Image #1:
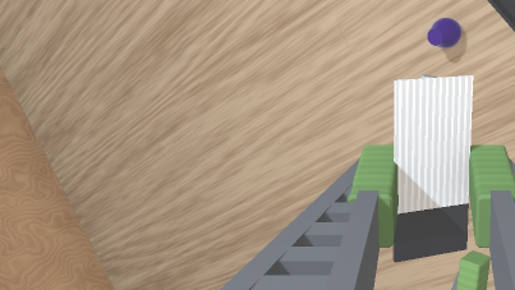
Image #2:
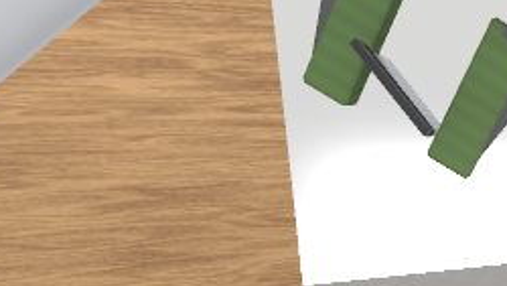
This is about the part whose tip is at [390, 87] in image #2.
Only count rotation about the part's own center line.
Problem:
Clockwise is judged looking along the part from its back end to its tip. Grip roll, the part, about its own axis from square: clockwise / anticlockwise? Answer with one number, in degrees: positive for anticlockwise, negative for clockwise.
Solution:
21
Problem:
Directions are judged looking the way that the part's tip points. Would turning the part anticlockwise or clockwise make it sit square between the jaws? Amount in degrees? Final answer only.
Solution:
Clockwise, 21°
